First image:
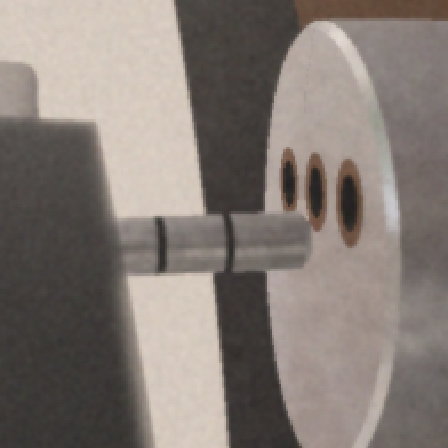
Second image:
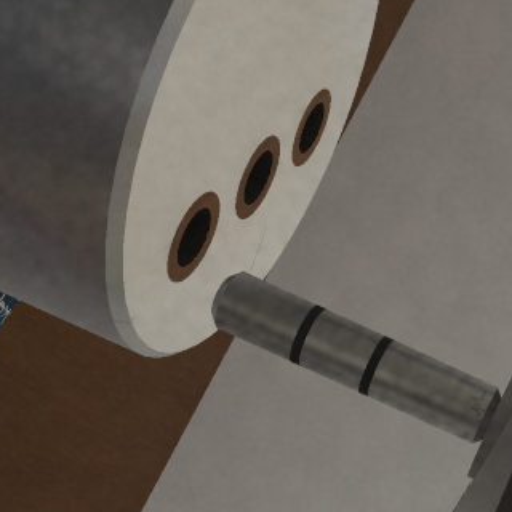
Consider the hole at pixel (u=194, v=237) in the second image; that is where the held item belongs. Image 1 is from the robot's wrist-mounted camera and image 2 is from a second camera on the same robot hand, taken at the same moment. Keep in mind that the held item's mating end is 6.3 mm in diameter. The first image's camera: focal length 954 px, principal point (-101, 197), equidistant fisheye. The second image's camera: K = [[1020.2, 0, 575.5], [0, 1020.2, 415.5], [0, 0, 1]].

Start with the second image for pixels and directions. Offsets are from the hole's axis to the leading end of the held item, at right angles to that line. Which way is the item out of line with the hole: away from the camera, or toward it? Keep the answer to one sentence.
It is out of line toward the camera.
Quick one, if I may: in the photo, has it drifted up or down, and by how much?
Down, 4.4 mm
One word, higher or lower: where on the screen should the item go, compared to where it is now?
higher
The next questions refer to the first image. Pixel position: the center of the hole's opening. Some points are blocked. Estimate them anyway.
(349, 203)
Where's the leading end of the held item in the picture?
(307, 240)
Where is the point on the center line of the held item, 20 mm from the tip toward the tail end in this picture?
(131, 246)
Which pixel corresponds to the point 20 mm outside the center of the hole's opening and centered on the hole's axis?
(191, 208)
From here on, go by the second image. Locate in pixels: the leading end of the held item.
(222, 296)
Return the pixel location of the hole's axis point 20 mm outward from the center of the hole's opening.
(361, 313)
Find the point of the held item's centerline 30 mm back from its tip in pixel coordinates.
(493, 419)
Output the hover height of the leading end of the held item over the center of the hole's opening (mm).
8.2 mm
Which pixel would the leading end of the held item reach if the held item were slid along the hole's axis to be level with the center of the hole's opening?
(146, 261)
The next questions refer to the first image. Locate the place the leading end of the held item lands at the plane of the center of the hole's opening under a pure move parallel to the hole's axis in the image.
(375, 237)
